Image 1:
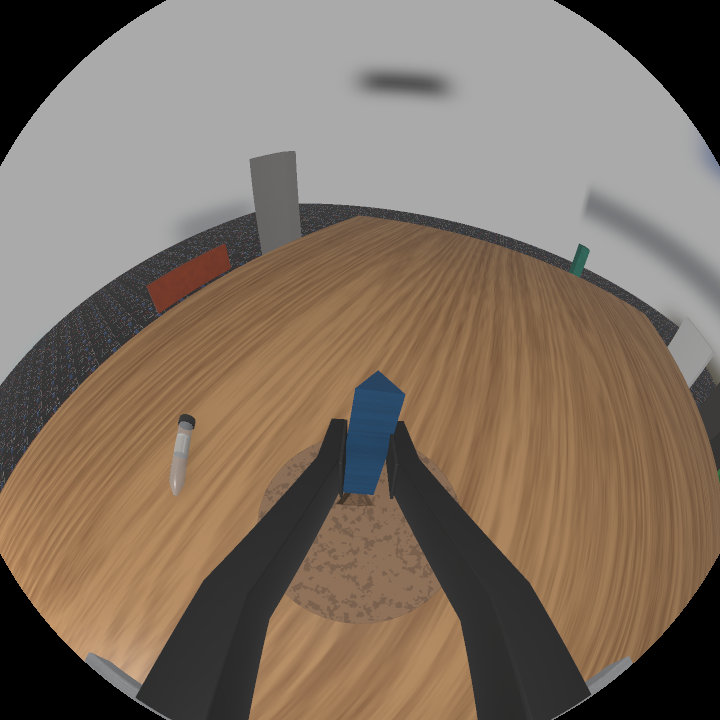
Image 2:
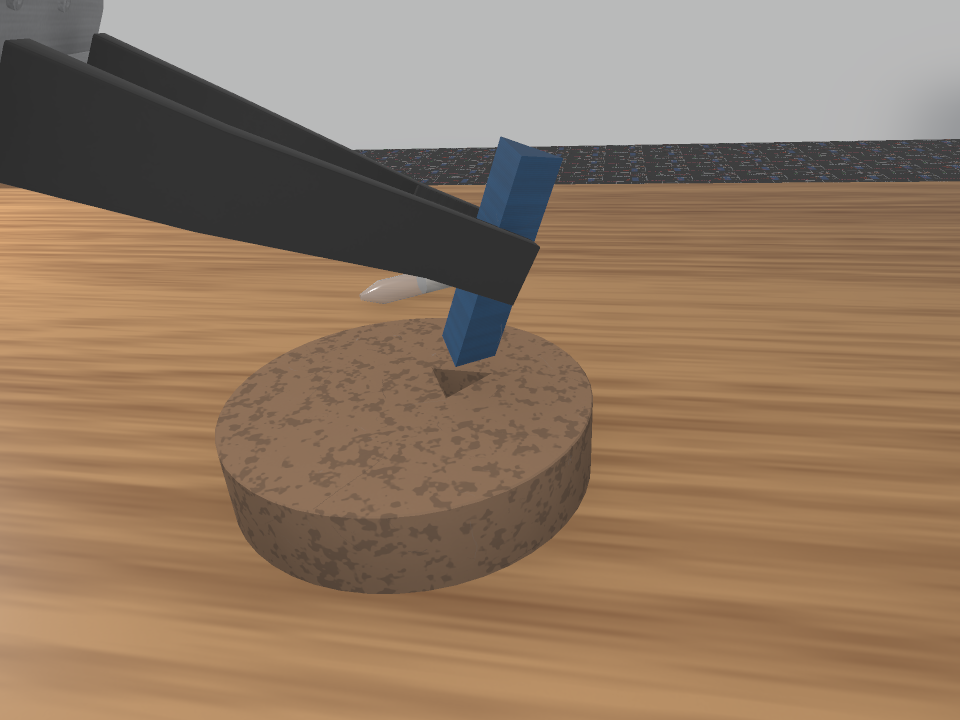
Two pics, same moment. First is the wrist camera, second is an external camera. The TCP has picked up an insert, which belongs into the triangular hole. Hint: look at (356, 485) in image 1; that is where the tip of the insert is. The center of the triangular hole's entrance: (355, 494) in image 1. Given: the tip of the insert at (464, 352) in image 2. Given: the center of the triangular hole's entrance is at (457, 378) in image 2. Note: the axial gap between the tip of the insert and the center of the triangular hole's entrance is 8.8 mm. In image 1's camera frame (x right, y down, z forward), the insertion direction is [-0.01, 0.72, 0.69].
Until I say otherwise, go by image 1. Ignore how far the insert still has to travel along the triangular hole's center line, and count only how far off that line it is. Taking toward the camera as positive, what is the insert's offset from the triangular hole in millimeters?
-2.8 mm
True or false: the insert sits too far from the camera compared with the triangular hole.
True
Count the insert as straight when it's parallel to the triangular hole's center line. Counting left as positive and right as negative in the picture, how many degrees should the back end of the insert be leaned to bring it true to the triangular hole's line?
8°
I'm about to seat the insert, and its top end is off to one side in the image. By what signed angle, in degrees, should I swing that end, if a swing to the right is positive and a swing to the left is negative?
-8°
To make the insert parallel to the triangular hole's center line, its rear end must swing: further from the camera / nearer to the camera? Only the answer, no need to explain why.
Nearer
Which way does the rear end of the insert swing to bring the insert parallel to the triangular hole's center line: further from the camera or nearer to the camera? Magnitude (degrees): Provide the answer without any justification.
17° nearer
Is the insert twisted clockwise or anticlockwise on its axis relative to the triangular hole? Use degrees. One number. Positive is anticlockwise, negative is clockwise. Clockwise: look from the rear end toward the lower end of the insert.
1
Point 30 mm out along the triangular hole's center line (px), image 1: (355, 477)
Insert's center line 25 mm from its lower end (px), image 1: (363, 455)
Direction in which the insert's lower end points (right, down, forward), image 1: [-0.15, 0.89, 0.44]
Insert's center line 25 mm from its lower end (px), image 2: (486, 282)
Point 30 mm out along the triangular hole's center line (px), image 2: (450, 291)
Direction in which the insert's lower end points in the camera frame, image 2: [-0.28, 0.84, 0.47]
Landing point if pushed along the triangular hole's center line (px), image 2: (466, 376)
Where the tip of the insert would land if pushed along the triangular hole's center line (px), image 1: (356, 490)
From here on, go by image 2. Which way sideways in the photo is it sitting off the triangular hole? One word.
right
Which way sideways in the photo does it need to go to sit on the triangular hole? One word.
left
